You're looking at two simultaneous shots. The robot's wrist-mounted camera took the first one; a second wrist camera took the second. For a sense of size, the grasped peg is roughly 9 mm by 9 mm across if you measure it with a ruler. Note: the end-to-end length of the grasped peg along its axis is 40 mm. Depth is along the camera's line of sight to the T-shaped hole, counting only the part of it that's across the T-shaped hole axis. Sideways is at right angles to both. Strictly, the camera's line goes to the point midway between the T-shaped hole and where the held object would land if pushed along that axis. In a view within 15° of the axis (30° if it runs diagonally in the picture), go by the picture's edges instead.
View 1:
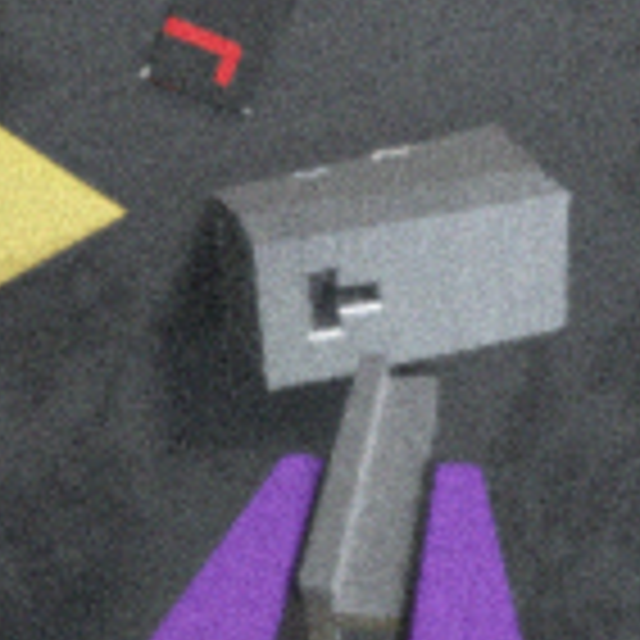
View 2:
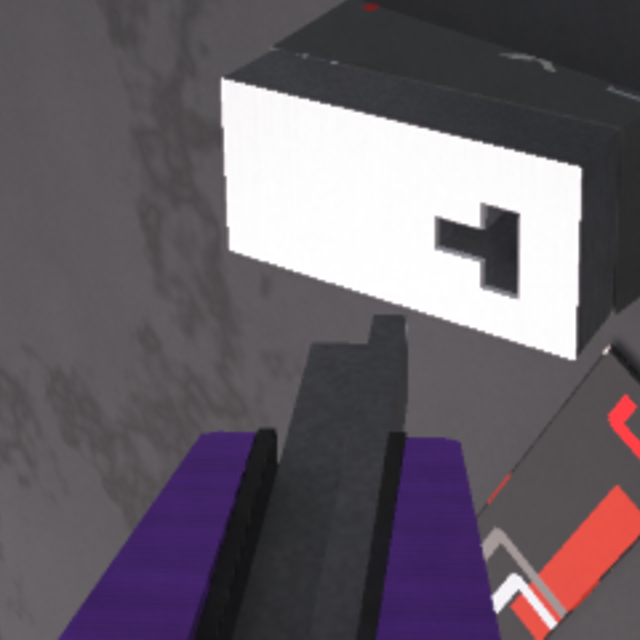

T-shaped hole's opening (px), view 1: [345, 299]
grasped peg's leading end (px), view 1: [401, 384]
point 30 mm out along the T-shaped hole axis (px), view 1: [421, 416]
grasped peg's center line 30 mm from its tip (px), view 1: [366, 550]
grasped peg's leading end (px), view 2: [360, 354]
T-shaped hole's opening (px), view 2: [476, 244]
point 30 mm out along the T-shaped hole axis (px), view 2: [316, 396]
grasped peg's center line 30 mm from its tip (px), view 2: [309, 601]
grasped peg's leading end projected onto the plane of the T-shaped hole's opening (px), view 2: [475, 244]
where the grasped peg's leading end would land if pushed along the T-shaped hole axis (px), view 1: [345, 299]
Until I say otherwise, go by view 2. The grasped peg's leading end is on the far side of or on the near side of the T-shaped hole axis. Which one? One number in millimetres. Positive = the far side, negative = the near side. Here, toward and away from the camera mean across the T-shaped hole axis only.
0.0
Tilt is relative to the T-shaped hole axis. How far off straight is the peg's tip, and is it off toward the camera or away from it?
17°, away from the camera
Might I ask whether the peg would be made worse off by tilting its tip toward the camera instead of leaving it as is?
No
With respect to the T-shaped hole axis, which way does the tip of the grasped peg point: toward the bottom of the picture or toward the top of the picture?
up
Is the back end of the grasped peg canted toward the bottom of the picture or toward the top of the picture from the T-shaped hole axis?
down
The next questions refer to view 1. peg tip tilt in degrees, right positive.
24
